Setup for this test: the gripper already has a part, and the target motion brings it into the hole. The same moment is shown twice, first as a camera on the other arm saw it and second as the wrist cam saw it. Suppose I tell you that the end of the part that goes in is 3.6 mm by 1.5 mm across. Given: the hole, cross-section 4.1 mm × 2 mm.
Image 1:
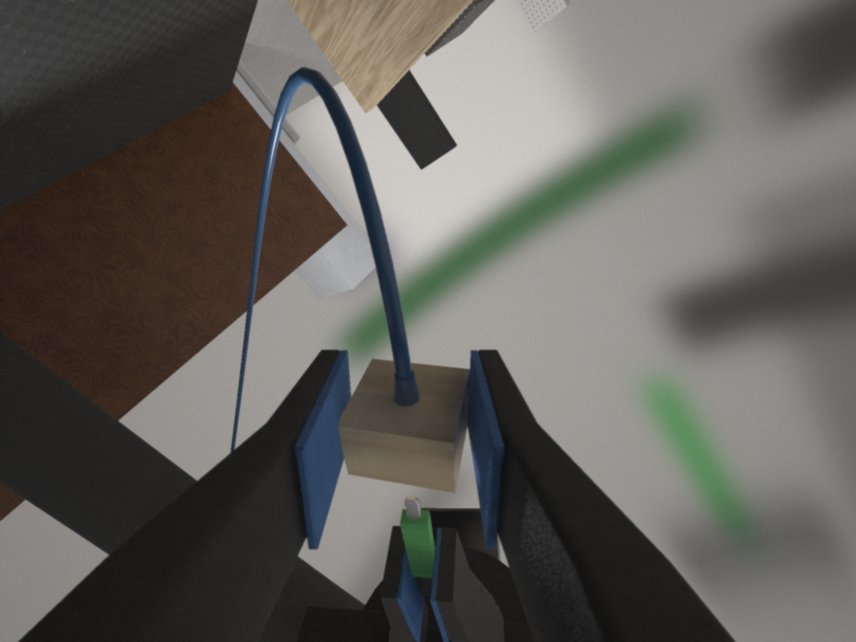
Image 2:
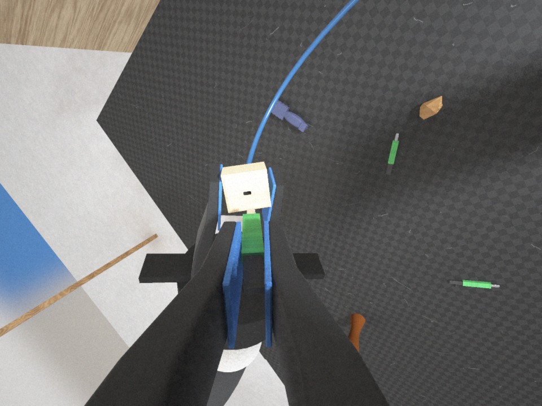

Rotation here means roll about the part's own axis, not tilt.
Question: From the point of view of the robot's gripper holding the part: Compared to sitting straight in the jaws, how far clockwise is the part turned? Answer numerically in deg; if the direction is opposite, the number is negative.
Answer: 0

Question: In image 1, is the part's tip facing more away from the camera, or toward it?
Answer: toward

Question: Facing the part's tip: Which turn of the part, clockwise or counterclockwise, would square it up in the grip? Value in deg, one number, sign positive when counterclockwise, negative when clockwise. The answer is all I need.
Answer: 0
